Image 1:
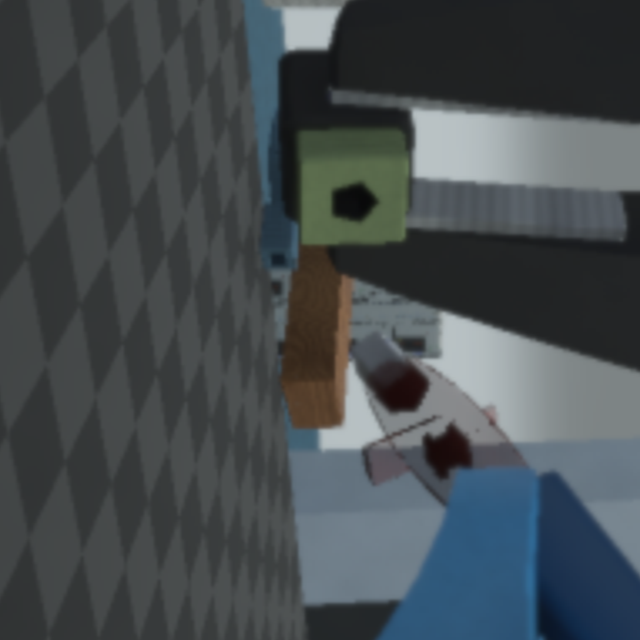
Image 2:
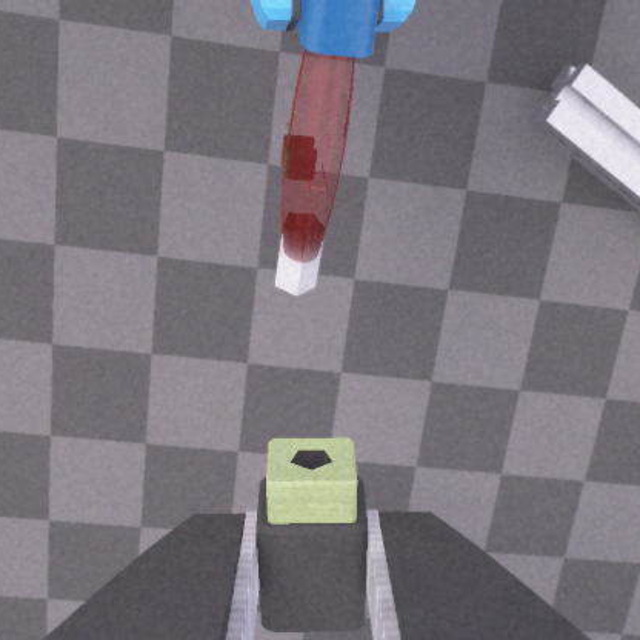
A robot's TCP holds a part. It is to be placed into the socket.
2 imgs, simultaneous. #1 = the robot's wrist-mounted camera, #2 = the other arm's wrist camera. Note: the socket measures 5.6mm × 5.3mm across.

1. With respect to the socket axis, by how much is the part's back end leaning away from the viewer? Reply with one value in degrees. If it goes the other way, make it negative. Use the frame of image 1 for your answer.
-6
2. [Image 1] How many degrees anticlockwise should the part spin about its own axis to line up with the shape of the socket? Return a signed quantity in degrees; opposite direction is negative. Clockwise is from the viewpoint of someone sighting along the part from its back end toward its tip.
-8
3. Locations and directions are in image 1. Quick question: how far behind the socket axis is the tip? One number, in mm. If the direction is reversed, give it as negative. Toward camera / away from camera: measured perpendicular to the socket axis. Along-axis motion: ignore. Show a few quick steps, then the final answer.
Image 1: tip at x=371, y=352, socket at x=353, y=202
Image 2: tip at x=294, y=283, socket at x=311, y=458
Let g be the gap along the axis, d the offset away from image 1's camera, and s the offset to the right in image 1
s ≈ -0.2 mm
In image 1 it looks 14.6 mm out along the axis: 0.55 g + 0.84 d = 14.6
In image 2 it looks 20.6 mm out along the axis: 0.86 g - 0.06 d - 0.5 s = 20.6
Solving: g = 24.0 mm, d = 1.7 mm
Answer: +1.7
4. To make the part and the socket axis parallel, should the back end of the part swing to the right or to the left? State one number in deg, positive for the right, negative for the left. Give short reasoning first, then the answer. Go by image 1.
Tip at x=371, y=352
30 mm back along its center line: x=523, y=526
If it were straight, that would be at x=404, y=595
The difference has a component of 126.7 px to the right
At about 12.8 px/mm, that's 126.7 / 12.8 = 9.9 mm
Its back end leans asin(9.9 / 30) = 19° that way, so its tip points to the left
Answer: -19
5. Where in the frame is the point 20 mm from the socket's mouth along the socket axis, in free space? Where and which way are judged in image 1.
x=368, y=312
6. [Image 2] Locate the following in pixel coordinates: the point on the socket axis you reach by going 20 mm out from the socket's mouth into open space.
x=309, y=314
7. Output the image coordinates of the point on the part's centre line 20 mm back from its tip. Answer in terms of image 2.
x=319, y=122
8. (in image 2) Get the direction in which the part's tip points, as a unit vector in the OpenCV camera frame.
[-0.14, 0.65, 0.75]
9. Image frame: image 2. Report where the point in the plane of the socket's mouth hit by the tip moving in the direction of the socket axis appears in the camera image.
x=297, y=458
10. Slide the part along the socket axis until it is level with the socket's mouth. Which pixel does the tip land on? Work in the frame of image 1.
x=353, y=215
